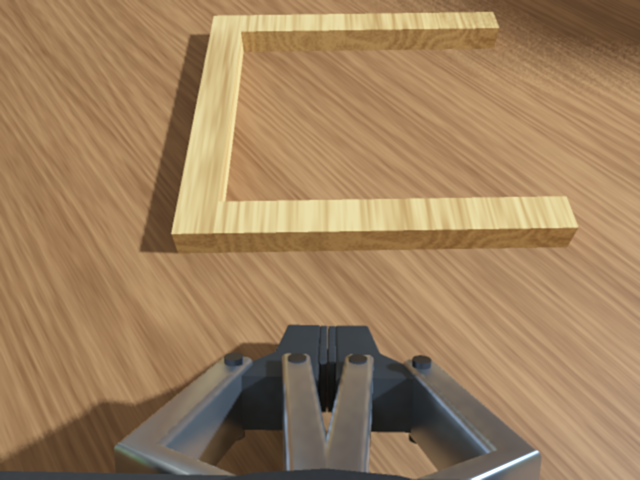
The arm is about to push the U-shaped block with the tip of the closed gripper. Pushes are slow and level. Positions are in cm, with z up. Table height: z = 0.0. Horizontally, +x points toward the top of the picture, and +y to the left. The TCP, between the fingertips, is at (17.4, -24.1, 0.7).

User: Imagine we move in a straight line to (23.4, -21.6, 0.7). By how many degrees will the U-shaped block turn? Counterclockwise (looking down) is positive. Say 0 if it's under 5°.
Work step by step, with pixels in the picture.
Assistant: The push goes from (327, 347) to (256, 197).
In the picture, it goes mostly up.
The center of mass is at (320, 113).
The push's line passes left of the center of mass.
Pushing up, left of the center of mass, turns it clockwise.
Answer: -7

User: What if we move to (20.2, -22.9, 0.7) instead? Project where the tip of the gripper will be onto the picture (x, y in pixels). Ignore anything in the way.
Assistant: (289, 268)

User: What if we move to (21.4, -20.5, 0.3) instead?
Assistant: (220, 245)

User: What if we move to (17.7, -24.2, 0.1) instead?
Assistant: (329, 346)
